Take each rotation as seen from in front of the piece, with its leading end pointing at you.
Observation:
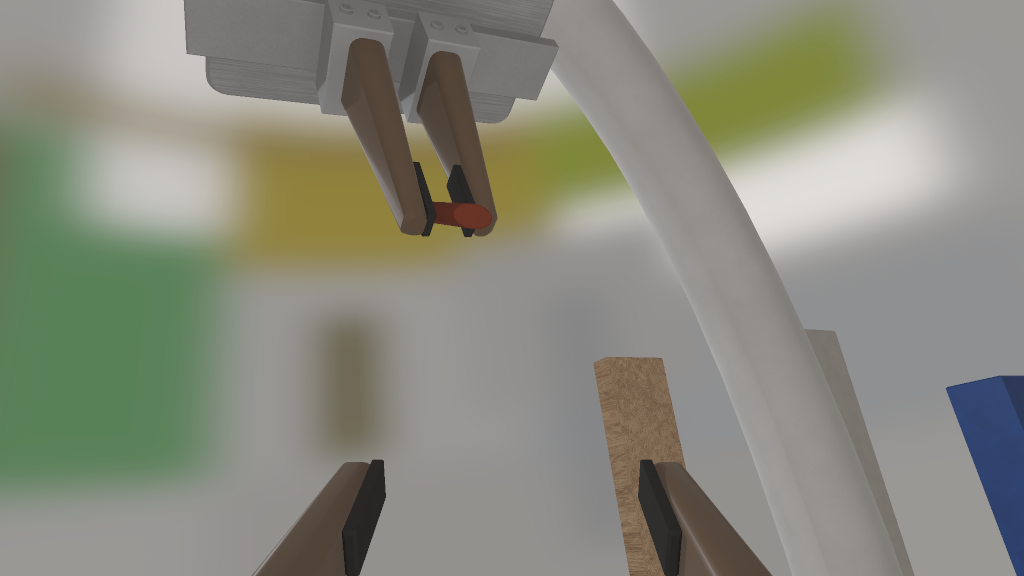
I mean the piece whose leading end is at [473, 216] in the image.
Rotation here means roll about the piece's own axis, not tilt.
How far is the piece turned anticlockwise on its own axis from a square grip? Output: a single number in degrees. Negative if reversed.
-9
